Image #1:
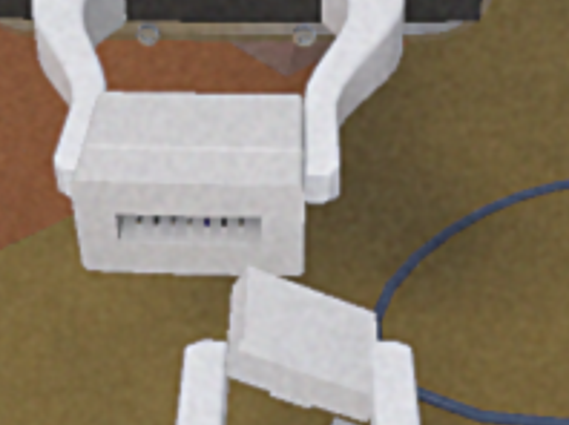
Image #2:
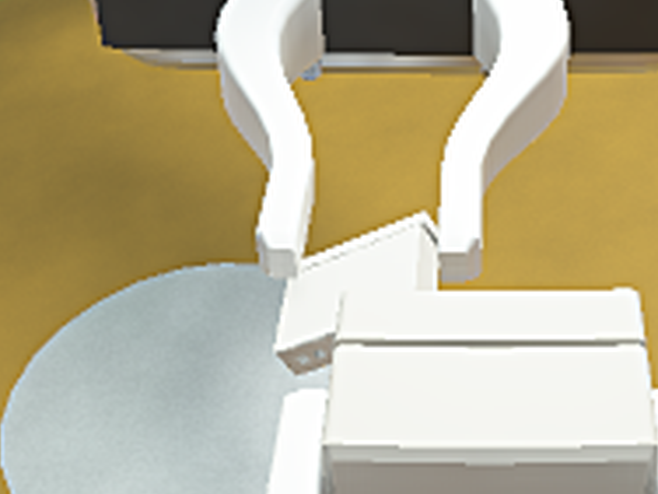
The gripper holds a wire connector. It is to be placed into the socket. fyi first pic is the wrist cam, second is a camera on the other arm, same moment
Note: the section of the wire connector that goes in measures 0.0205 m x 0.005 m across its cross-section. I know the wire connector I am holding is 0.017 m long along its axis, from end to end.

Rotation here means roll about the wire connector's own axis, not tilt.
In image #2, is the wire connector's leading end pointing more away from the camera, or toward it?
toward
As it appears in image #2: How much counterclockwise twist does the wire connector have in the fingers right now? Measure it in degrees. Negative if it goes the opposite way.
+29
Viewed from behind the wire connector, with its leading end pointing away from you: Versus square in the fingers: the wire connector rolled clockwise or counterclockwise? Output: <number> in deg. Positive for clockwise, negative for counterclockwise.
+29
